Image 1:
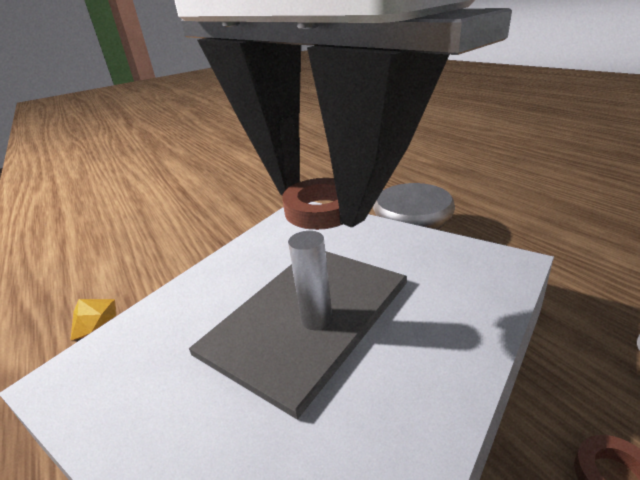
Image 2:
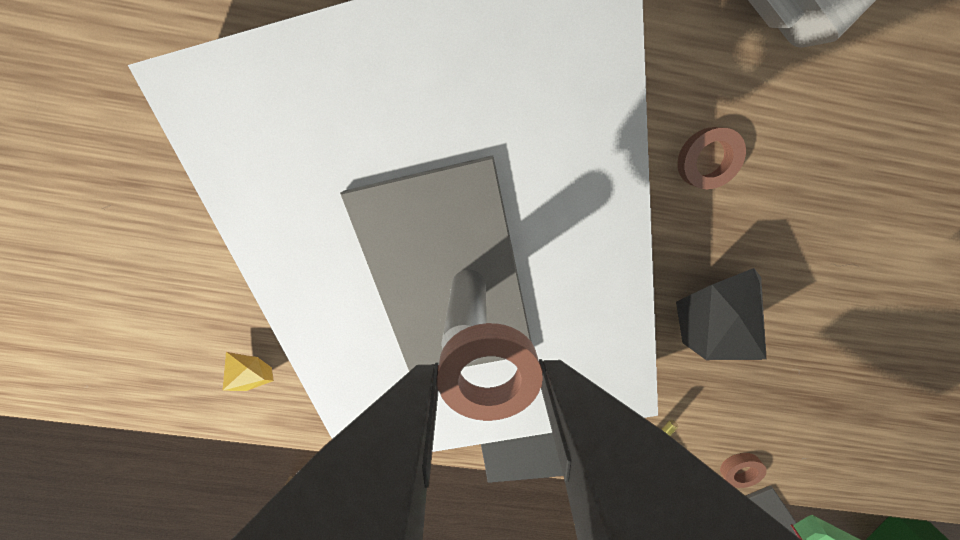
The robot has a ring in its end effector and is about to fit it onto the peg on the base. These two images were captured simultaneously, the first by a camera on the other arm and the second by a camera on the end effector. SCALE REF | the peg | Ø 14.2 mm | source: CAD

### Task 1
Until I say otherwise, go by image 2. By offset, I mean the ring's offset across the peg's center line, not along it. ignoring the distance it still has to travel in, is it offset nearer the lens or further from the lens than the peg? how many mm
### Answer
nearer the lens, 3.5 mm

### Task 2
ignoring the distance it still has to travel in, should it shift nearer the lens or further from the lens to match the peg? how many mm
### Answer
further from the lens, 3.5 mm

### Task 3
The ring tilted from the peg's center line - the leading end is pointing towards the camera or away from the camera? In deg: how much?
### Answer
0.3° towards

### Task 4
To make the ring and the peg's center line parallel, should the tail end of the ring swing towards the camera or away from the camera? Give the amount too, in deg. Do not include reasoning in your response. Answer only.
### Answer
0.3° towards

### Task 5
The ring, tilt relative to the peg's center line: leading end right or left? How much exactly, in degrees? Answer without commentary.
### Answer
2.0° left

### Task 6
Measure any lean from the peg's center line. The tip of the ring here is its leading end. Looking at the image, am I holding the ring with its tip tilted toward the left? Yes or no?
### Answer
Yes

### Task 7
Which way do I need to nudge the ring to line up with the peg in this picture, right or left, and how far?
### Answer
Left, 7.2 mm

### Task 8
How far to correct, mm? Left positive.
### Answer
7.2 mm
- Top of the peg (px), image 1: [306, 239]
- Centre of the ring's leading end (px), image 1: [321, 210]
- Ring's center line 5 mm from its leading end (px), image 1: [320, 198]
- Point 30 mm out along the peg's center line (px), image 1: [296, 167]
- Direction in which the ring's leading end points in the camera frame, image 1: [0.08, 0.83, 0.54]
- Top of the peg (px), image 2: [464, 344]
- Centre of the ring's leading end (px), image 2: [488, 364]
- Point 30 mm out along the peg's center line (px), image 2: [458, 420]
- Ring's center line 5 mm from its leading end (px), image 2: [489, 376]
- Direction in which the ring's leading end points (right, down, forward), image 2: [-0.03, -0.41, 0.91]
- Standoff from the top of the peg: 13.8 mm
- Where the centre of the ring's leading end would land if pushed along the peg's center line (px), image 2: [487, 335]
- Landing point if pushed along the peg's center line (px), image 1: [324, 242]

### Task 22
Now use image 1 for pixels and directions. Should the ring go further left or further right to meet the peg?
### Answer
left

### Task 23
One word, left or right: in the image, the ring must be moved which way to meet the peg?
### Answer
left
